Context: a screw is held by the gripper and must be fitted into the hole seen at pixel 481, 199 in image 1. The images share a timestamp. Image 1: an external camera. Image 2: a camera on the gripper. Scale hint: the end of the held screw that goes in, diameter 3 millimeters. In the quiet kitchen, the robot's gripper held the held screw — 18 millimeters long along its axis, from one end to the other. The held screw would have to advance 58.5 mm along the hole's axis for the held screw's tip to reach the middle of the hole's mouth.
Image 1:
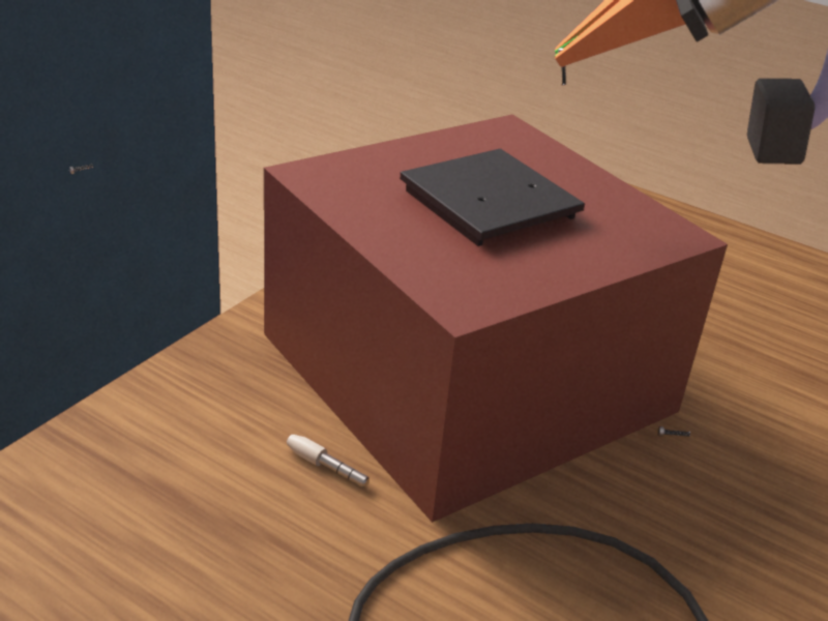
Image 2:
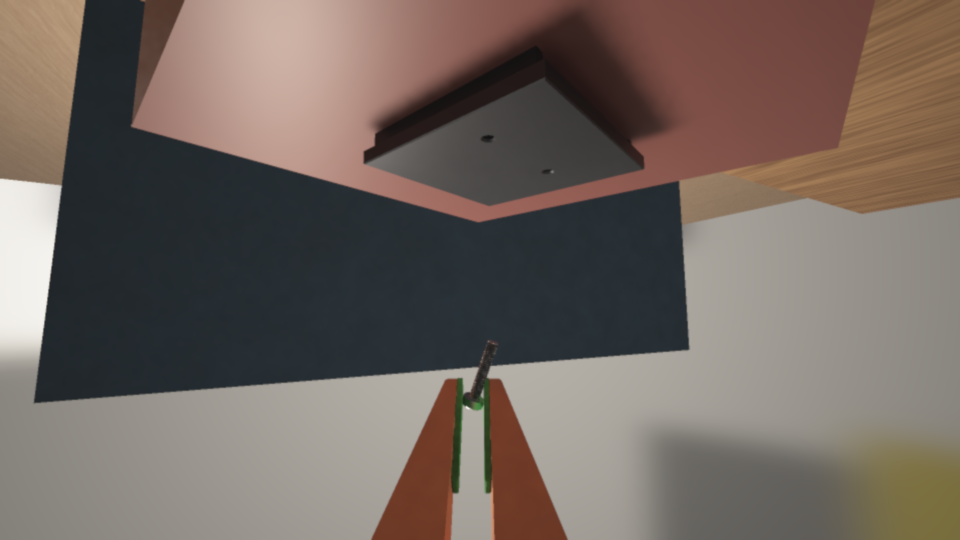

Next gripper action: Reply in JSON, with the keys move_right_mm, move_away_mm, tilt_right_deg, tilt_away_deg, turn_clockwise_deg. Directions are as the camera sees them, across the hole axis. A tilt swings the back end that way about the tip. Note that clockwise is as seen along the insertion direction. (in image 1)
{"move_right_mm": -32.8, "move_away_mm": -22.6, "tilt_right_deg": 9, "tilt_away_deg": -18, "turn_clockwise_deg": 0}
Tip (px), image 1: [563, 85]
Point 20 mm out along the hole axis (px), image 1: [486, 164]
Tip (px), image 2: [493, 341]
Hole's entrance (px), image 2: [547, 171]
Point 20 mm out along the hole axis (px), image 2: [548, 225]
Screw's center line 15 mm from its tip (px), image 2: [474, 395]
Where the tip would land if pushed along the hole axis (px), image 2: [492, 126]
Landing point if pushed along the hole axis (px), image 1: [546, 188]

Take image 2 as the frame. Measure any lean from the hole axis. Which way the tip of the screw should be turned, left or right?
It should be turned to the left.

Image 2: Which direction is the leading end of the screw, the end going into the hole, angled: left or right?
right

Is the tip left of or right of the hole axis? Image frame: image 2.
Left

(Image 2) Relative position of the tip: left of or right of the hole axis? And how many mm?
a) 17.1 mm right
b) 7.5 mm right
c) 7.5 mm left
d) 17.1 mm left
d
